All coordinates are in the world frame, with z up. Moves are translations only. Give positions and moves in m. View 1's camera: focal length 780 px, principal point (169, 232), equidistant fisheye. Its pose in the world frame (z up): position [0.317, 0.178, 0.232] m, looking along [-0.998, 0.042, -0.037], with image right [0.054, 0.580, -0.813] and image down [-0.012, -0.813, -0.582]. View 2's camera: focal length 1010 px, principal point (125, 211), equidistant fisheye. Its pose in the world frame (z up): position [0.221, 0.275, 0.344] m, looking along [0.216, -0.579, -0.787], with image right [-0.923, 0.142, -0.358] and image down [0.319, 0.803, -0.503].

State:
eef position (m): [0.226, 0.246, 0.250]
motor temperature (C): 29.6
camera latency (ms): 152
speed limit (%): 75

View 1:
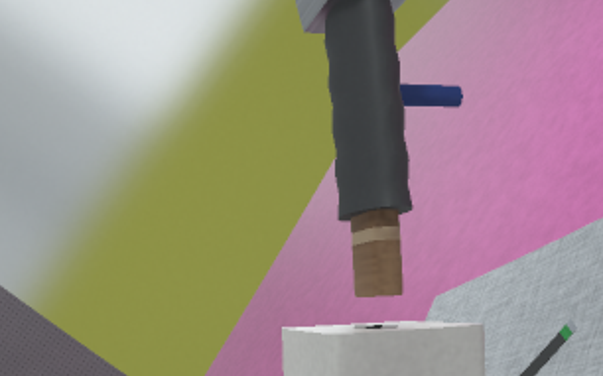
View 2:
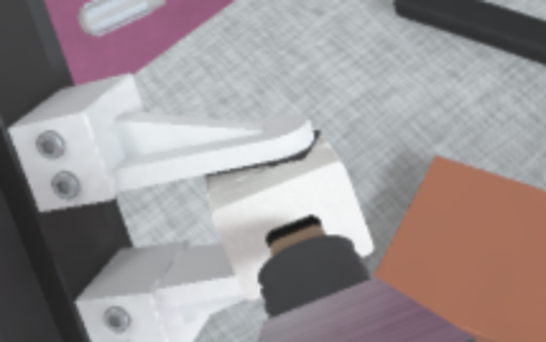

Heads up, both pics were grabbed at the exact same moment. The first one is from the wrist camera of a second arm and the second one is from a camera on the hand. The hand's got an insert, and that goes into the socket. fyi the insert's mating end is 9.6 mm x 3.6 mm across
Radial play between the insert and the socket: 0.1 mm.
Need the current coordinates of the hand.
[0.226, 0.246, 0.250]
